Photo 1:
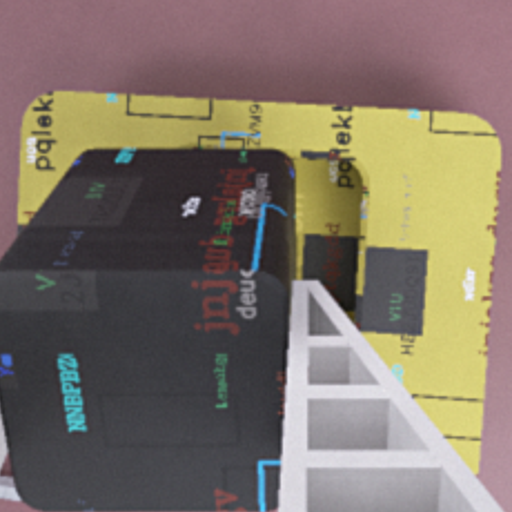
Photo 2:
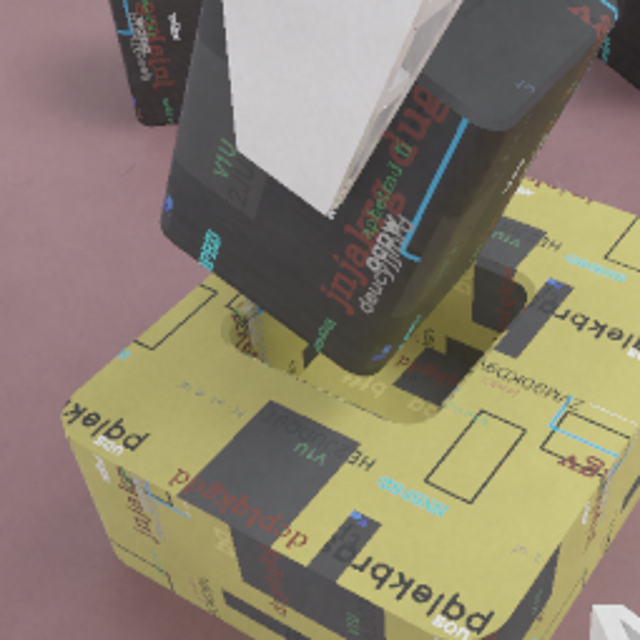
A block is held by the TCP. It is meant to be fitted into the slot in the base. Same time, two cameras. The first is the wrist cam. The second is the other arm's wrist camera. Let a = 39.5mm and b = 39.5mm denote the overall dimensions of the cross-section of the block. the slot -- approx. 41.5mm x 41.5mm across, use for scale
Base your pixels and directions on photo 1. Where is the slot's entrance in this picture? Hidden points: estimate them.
(259, 253)
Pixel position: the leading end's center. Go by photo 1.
(190, 247)
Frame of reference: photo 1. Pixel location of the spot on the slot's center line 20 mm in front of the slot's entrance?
(246, 262)
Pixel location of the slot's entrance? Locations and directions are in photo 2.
(380, 308)
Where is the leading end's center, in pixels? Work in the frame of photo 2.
(327, 241)
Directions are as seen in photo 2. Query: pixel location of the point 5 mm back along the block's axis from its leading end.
(336, 218)
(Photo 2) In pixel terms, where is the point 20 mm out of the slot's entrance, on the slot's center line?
(376, 212)
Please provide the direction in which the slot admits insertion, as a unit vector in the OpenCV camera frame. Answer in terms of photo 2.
[0.00, 0.60, 0.80]
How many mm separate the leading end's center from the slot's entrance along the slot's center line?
20 mm
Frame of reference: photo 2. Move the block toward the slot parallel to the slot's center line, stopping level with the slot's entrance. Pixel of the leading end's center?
(336, 338)
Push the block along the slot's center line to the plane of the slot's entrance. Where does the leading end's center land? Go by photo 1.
(210, 239)
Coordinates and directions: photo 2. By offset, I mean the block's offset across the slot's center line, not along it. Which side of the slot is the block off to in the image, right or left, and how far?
Left, 8 mm
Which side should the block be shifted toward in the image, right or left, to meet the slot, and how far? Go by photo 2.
Right, 8 mm
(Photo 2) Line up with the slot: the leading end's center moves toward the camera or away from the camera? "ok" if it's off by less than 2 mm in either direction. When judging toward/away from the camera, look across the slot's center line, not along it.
Away
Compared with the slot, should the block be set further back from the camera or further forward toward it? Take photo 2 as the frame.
Further back
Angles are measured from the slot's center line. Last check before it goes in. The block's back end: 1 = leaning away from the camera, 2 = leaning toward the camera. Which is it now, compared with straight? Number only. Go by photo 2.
2
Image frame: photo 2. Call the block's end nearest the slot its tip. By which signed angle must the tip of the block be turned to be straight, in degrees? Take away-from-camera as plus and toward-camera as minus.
-9.5°
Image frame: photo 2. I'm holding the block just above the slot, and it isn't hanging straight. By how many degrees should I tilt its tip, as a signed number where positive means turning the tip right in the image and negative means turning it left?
19.9°
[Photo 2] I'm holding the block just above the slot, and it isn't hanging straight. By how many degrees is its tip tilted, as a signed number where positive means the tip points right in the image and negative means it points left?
-19.9°
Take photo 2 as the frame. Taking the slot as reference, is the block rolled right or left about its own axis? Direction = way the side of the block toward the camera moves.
Right
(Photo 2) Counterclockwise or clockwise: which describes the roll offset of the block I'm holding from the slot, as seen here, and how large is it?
Counterclockwise, 2.9°.
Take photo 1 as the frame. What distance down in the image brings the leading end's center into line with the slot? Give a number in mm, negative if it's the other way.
3
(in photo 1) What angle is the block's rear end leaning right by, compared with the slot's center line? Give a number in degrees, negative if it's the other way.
3.2
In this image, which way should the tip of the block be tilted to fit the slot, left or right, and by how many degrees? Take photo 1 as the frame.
Right, 3.2 degrees
